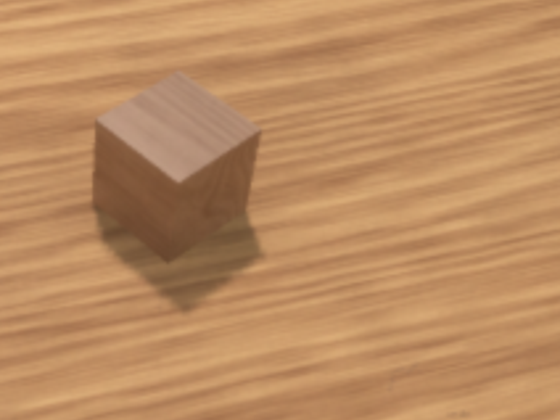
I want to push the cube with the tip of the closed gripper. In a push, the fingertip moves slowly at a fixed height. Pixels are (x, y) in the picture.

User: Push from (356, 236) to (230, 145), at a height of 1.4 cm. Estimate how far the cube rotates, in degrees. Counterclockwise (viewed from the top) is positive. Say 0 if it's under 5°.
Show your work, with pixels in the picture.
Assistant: In the picture, it goes mostly left.
The center of mass is at (173, 166). Projected to the push's height, it's at (175, 151).
The push's line passes above the center of mass.
Pushing left, above the center of mass, turns it counterclockwise.
Answer: 51
